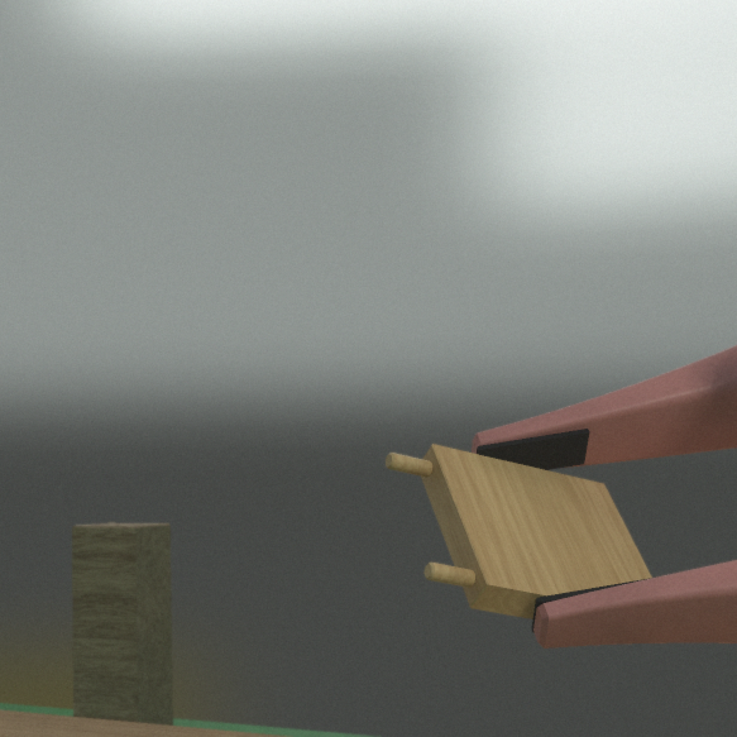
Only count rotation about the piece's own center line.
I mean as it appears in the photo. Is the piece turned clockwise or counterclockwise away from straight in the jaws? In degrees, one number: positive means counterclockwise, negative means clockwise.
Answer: 3
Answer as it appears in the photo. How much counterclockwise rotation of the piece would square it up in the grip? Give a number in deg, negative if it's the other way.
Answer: -3
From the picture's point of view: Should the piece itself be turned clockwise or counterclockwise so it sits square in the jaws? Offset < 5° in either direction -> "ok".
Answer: ok
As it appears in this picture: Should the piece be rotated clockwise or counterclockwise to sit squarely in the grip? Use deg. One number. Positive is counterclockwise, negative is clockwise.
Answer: -3
